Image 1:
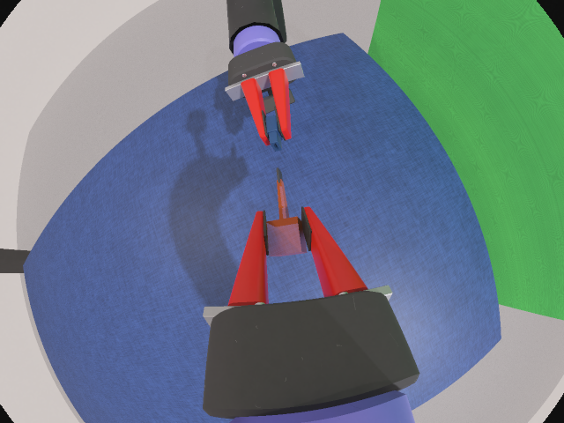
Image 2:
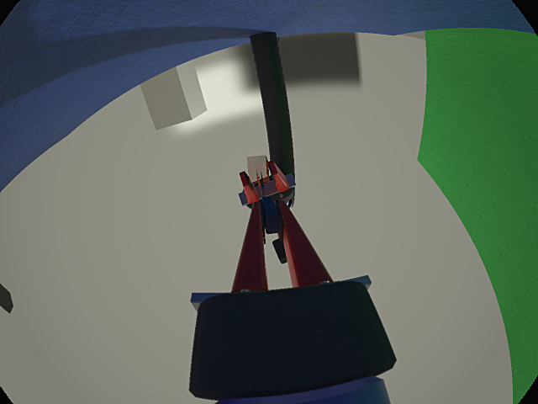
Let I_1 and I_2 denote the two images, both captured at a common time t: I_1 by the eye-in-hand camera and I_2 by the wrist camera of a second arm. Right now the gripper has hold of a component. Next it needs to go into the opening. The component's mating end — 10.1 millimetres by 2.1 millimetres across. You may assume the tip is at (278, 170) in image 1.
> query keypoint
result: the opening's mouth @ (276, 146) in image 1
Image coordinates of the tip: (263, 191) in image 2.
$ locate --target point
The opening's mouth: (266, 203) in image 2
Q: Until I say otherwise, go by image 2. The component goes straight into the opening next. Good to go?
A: Yes. It's lined up and straight, so guide it straight in.
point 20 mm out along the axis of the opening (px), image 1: (278, 167)
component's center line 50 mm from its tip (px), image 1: (286, 230)
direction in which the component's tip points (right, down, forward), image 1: [-0.11, -0.97, 0.24]
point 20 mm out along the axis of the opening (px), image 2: (263, 192)
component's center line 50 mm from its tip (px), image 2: (258, 170)
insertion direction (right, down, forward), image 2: [0.14, 0.53, -0.84]
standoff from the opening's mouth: 23 mm
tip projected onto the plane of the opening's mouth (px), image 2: (266, 203)
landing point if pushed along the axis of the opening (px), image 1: (276, 146)
